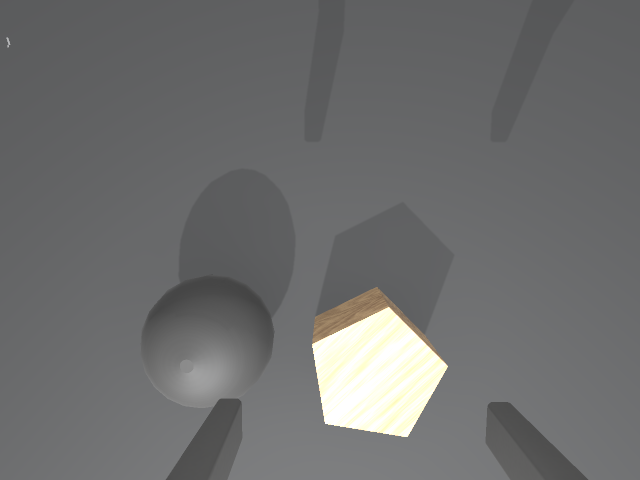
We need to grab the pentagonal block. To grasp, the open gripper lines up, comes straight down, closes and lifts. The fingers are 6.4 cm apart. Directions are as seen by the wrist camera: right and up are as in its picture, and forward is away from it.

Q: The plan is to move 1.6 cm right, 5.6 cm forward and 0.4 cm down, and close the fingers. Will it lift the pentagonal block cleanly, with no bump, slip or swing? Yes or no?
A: Yes

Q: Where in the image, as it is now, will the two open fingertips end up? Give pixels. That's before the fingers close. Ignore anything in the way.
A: (309, 365) and (464, 367)
